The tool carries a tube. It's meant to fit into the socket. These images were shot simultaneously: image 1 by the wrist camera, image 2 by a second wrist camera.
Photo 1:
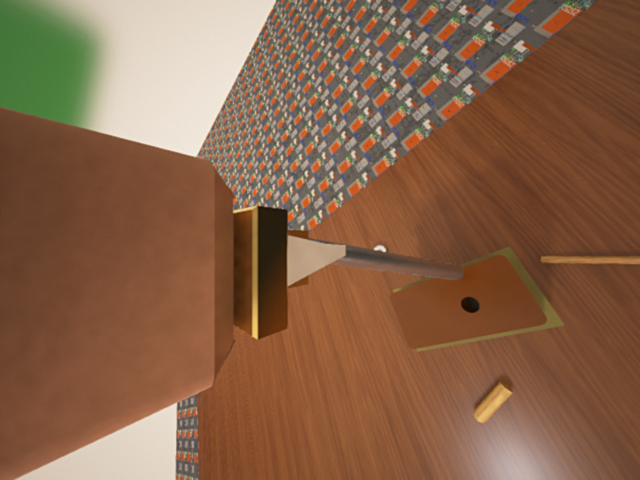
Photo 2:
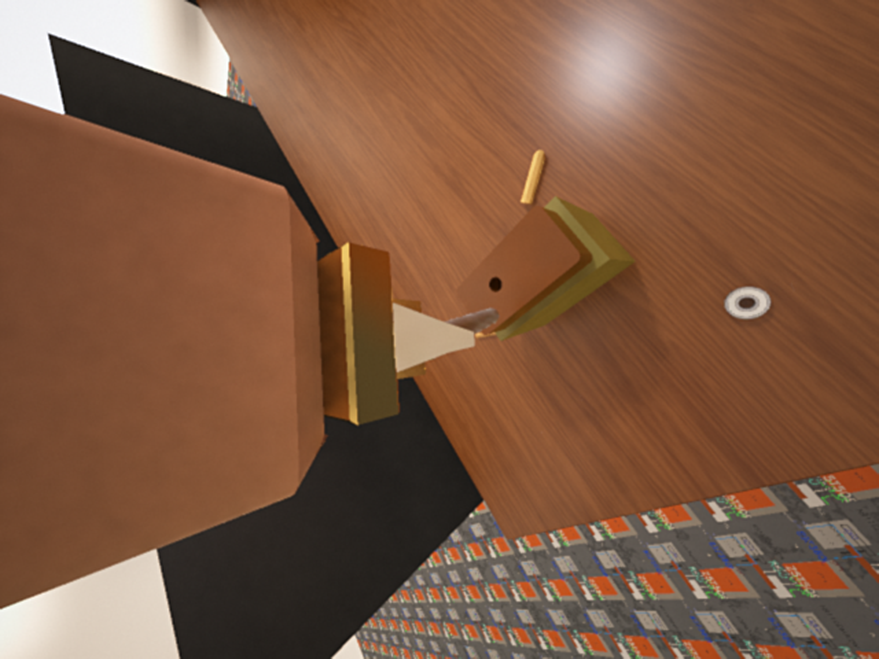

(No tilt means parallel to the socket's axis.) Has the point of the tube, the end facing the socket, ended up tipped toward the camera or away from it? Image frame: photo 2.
Away from it
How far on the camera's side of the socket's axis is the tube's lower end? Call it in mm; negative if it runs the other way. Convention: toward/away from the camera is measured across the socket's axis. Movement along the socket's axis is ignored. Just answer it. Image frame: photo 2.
6.3
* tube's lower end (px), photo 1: (455, 272)
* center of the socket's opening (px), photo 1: (470, 304)
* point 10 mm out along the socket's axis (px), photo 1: (467, 305)
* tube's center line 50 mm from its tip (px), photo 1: (400, 263)
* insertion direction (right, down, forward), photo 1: [0.68, 0.15, 0.72]
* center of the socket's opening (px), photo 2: (495, 284)
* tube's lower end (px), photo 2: (491, 315)
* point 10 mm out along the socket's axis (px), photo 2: (487, 285)
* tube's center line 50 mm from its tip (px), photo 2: (472, 324)
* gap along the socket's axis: 21.0 mm
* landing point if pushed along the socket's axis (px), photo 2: (506, 312)
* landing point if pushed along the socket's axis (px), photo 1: (461, 273)
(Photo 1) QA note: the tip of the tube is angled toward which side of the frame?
Right
